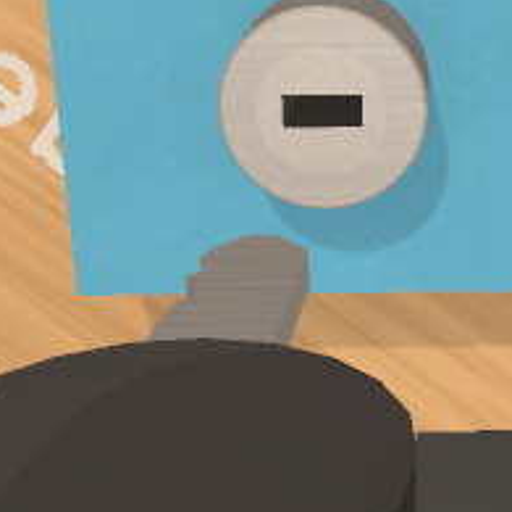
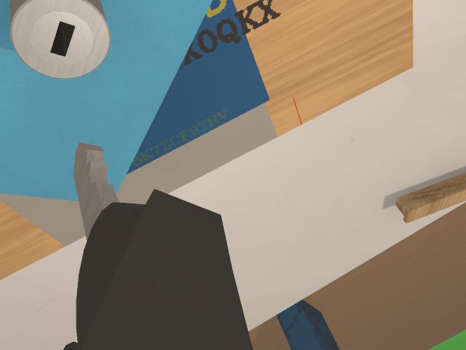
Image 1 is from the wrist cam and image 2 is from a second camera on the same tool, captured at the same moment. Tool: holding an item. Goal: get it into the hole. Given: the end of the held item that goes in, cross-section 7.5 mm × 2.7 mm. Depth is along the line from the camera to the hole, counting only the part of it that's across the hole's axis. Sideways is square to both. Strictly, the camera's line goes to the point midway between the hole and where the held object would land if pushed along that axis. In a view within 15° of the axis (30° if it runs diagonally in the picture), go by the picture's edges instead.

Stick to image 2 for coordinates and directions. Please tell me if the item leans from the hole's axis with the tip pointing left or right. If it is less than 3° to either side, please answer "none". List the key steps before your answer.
Tip at [85, 148]
20 mm back along its center line: [106, 236]
If it were straight, that would be at [100, 239]
The difference has a component of 5.8 px right
At about 7.2 px/mm, that's 5.8 / 7.2 = 0.8 mm
Its rear end leans asin(0.8 / 20) = 2° that way, so its tip points left
So: none
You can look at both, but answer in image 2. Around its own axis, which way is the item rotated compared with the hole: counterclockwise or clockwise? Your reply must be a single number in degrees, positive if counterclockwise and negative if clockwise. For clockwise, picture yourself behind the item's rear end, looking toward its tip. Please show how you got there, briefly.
Across its tip, its midline runs from [77, 147] to [92, 149]
Matched to the hole, that would run from [77, 147] to [92, 149]
So it's rolled about 0°
So: 0
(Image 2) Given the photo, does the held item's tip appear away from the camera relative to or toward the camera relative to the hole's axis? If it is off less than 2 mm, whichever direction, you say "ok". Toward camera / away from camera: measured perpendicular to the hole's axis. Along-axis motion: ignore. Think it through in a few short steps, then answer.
Image 2: tip at [85, 148], hole at [62, 39]
Image 1: tip at [262, 253], hole at [322, 111]
Let g be the gap along the axis, d the offset away from image 2's camera, and s the offset to the right in image 2
s ≈ 0.7 mm
In image 2 it looks 18.2 mm out along the axis: 0.48 g + 0.88 d - 0.01 s = 18.2
In image 1 it looks 11.0 mm out along the axis: 0.29 g - 0.66 d - 0.69 s = 11.0
Solving: g = 38.7 mm, d = -0.4 mm
So: ok
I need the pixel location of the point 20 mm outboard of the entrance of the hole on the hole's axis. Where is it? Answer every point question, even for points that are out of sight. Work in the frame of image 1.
[301, 174]
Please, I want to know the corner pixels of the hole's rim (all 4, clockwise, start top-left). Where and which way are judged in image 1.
[281, 95], [362, 94], [363, 126], [283, 127]
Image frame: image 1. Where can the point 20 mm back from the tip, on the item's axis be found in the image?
[200, 381]
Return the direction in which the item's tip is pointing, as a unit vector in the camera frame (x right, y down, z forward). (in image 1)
[0.03, -0.27, 0.96]
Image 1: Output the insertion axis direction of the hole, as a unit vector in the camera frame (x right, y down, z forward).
[-0.01, -0.30, 0.95]
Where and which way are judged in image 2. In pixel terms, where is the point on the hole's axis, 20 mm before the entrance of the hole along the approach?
[70, 88]
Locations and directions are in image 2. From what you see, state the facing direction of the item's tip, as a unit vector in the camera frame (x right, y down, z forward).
[-0.37, -0.68, 0.64]
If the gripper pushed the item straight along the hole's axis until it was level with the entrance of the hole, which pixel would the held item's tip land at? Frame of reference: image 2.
[65, 37]
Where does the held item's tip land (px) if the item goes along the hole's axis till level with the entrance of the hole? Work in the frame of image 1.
[315, 106]
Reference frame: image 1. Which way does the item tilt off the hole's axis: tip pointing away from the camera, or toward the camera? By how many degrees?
1° away
